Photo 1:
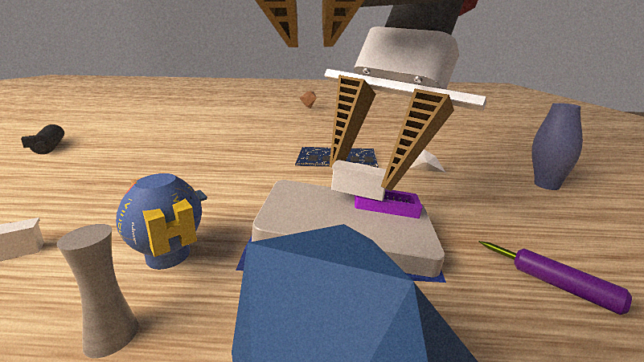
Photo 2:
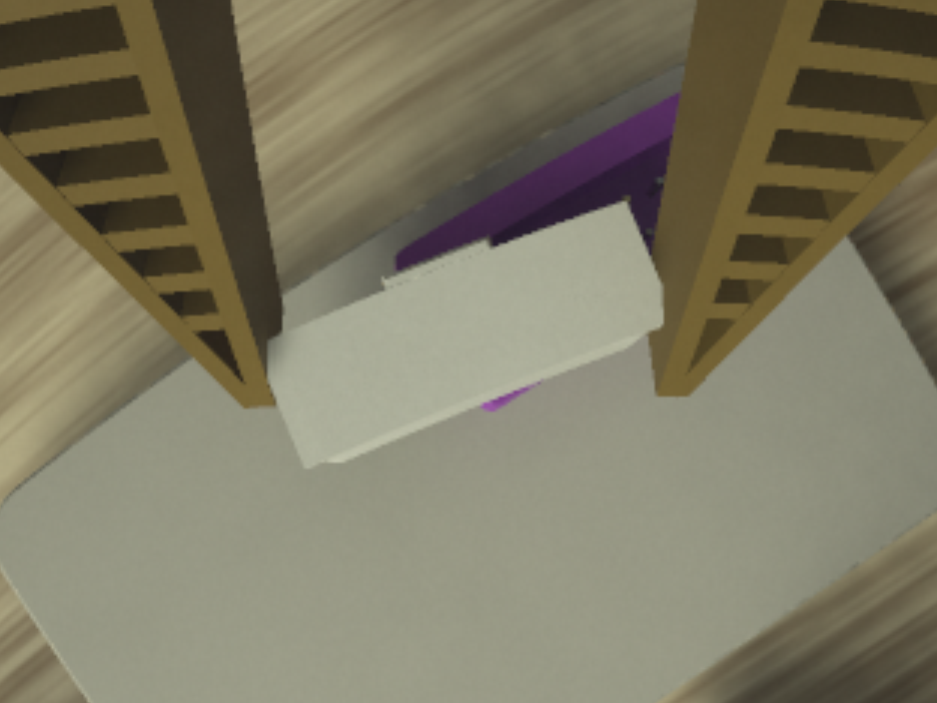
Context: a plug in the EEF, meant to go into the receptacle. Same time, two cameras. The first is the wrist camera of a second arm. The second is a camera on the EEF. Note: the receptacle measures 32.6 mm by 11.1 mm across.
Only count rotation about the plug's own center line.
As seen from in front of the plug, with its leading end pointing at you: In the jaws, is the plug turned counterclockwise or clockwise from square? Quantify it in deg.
21 deg clockwise
